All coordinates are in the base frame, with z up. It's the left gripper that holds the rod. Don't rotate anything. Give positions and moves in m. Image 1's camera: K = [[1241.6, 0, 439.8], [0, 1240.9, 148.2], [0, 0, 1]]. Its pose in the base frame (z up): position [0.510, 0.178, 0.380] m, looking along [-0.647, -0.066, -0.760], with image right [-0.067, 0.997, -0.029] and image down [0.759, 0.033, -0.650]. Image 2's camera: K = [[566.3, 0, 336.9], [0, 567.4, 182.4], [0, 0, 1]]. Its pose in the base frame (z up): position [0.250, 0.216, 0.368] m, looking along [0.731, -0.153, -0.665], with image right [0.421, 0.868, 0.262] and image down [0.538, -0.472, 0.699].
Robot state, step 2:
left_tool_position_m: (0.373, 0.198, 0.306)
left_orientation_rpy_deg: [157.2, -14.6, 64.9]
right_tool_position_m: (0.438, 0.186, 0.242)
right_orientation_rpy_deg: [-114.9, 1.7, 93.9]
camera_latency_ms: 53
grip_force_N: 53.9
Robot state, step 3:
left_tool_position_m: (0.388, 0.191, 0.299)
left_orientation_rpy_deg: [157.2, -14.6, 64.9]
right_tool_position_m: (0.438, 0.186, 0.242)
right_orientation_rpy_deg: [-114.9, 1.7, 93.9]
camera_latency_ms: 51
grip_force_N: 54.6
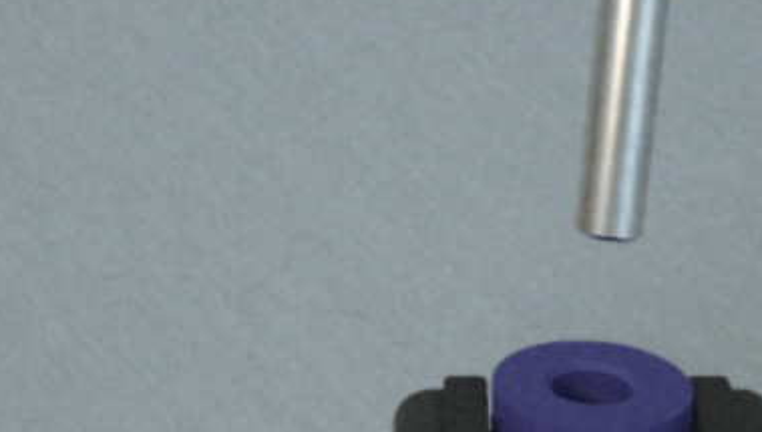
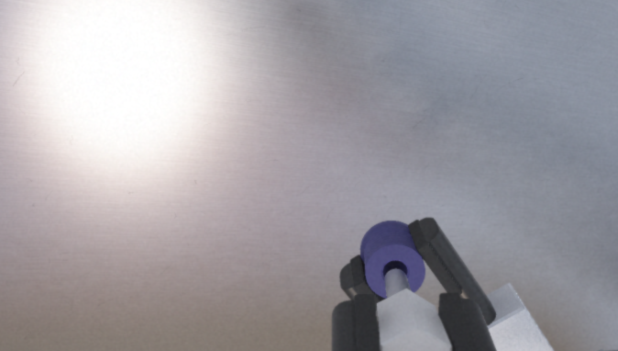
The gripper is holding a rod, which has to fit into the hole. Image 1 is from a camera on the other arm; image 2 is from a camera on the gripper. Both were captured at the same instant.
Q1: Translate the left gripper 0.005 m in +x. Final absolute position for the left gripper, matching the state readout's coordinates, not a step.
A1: (0.393, 0.191, 0.299)

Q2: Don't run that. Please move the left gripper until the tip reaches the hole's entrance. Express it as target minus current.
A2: (0.013, -0.001, -0.011)

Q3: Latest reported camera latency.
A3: 51 ms
